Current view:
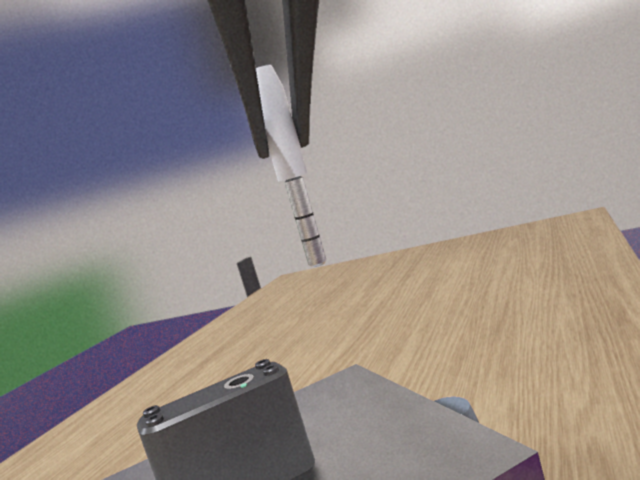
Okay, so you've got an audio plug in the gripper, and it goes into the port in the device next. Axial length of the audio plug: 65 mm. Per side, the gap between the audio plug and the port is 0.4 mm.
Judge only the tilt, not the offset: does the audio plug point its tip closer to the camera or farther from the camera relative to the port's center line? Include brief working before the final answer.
If it were straight, the audio plug would be seen about 80° from end-on
It's seen about 78° from end-on
Its upper end leans 80 - 78 = 2° closer to the camera, so its tip points farther from the camera
So: Farther
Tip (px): [318, 265]
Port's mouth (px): [238, 381]
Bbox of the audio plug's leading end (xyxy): [311, 262, 324, 267]
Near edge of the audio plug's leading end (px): [319, 266]
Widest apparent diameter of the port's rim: 22 px
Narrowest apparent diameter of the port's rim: 7 px
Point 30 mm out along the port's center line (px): [211, 296]
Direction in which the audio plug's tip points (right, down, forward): [0.27, 0.95, 0.17]
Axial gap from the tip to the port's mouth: 29.4 mm
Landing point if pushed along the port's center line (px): [342, 347]
